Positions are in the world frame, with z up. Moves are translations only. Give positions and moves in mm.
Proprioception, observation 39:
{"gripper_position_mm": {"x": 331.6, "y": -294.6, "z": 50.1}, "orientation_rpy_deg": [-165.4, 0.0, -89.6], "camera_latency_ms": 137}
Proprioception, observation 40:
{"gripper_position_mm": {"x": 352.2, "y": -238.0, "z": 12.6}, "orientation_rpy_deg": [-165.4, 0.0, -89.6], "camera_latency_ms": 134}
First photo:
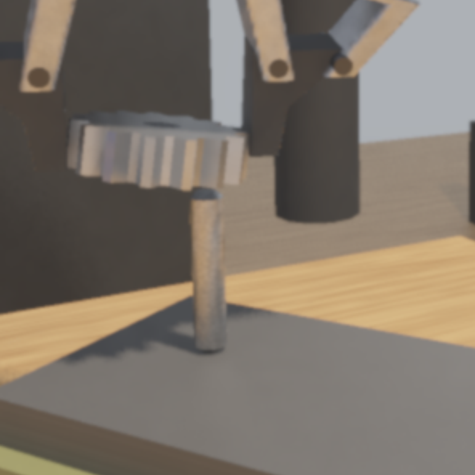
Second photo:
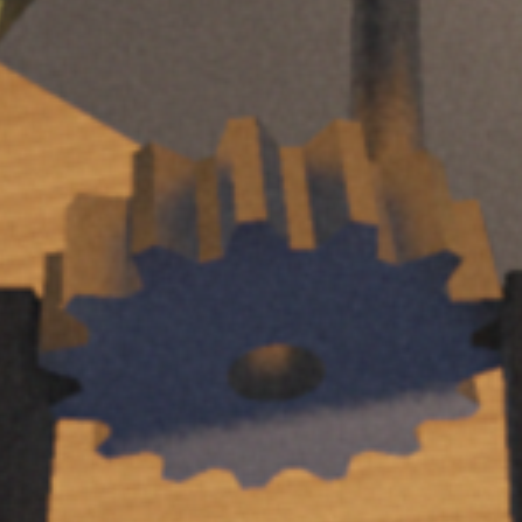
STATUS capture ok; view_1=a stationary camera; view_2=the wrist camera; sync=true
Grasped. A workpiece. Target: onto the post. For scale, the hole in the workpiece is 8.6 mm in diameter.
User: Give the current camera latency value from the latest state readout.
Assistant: 134 ms

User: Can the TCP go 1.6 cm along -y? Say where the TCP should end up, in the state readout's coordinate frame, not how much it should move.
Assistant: {"x": 352.2, "y": -254.0, "z": 12.6}
